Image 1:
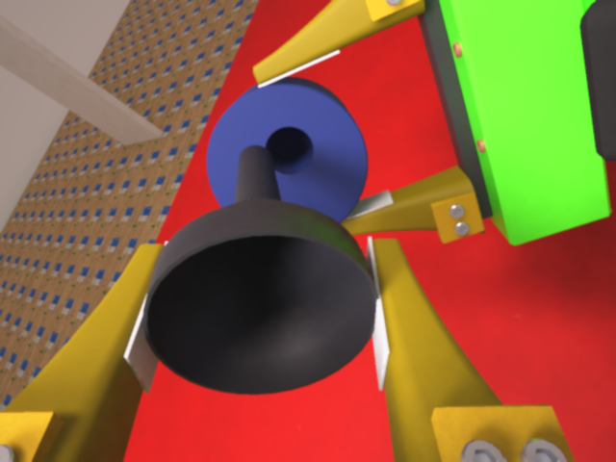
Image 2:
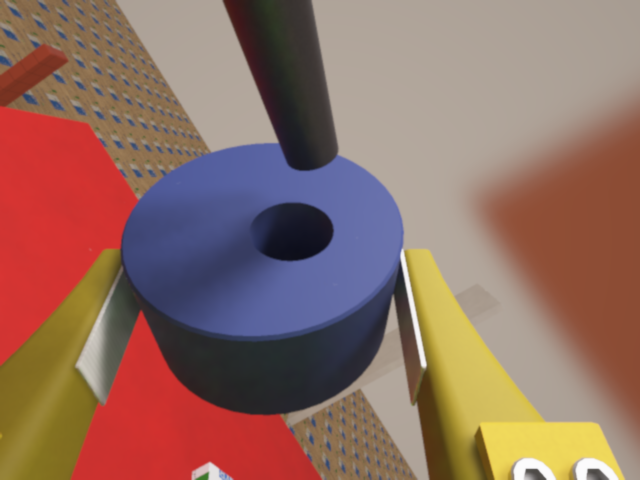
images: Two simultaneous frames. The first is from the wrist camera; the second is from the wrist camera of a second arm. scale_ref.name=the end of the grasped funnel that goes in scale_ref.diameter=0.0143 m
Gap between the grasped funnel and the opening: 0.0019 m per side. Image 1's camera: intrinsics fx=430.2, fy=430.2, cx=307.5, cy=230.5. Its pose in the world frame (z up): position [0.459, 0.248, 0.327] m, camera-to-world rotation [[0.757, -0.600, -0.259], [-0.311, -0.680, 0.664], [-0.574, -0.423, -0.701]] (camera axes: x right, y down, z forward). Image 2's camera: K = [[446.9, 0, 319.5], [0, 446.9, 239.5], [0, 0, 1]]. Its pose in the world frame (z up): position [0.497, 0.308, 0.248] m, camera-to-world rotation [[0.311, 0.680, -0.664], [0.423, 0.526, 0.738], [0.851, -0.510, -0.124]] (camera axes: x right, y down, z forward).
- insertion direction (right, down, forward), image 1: [-0.02, -0.41, 0.91]

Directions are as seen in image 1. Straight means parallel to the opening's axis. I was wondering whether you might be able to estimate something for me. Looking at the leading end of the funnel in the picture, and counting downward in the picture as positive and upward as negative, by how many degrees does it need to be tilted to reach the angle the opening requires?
+12°

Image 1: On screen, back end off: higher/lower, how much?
Lower, 12°
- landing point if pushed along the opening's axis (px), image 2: (312, 198)
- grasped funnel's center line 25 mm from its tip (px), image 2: (278, 35)
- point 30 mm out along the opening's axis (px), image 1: (287, 175)
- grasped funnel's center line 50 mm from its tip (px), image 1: (260, 251)
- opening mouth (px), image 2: (291, 229)
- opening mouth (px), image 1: (289, 151)
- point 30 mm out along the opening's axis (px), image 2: (285, 100)
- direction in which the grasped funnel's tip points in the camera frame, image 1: [-0.12, -0.58, 0.80]
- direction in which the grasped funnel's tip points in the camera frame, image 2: [0.22, 0.67, 0.71]

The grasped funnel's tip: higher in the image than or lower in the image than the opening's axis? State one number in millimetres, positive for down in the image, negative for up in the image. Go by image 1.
0
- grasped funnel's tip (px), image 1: (255, 160)
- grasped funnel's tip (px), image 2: (312, 153)
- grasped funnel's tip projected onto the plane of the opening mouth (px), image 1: (258, 151)
